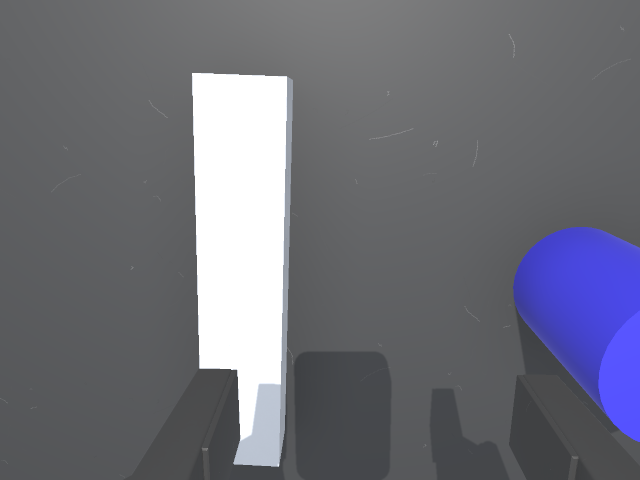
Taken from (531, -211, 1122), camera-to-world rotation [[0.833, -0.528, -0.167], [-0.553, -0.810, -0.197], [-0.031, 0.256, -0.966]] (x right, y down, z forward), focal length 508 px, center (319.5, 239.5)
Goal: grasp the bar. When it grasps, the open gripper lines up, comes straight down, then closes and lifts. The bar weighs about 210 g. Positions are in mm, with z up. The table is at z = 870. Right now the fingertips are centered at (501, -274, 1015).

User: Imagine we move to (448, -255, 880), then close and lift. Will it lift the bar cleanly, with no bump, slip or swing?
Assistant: Yes.

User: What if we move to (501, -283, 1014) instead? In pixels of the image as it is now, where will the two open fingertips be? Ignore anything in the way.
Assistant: (260, 428) and (528, 434)

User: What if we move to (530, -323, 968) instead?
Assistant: (417, 390) and (611, 394)

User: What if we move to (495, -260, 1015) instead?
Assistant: (183, 371) and (460, 376)
